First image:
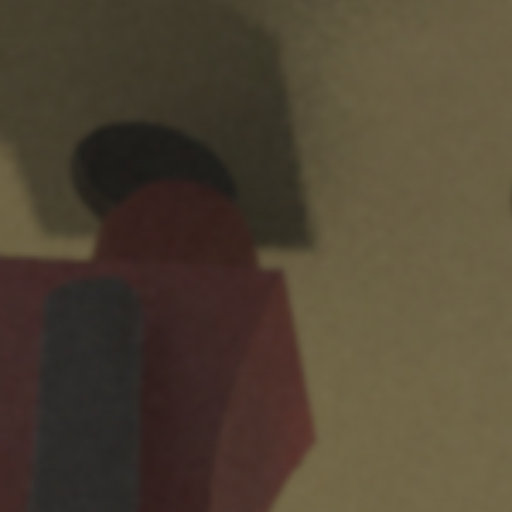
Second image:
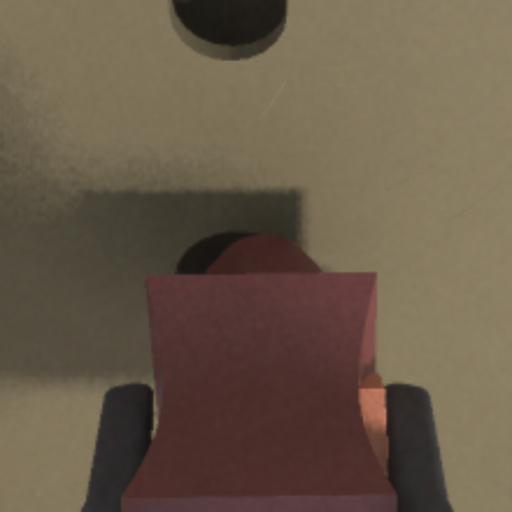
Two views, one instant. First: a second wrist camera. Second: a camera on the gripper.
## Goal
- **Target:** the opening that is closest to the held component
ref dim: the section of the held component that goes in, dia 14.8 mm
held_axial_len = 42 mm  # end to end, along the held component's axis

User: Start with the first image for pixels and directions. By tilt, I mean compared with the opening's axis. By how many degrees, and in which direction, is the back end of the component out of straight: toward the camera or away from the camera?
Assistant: 2°, away from the camera

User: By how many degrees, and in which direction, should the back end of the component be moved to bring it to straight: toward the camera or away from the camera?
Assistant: 2°, toward the camera

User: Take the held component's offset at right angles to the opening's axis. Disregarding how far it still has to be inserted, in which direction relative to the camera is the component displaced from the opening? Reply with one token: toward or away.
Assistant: away

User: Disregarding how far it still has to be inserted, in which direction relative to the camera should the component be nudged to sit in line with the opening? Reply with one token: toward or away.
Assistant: toward

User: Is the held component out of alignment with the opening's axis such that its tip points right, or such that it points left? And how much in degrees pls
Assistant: 1° left
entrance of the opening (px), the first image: (153,185)
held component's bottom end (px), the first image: (187,221)
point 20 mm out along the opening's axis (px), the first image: (96,359)
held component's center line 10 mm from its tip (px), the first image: (163,309)
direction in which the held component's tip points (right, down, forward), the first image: [0.20, -0.83, 0.52]
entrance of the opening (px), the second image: (240,281)
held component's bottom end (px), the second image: (264,270)
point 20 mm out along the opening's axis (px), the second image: (229,414)
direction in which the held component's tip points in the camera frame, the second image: [0.00, -0.50, 0.86]
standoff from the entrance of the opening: 1.4 mm
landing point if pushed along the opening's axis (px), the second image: (265,262)
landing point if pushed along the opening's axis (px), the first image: (190,211)

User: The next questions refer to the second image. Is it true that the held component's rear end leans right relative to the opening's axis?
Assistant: yes

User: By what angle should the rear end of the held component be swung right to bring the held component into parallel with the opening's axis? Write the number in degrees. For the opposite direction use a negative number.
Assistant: -2
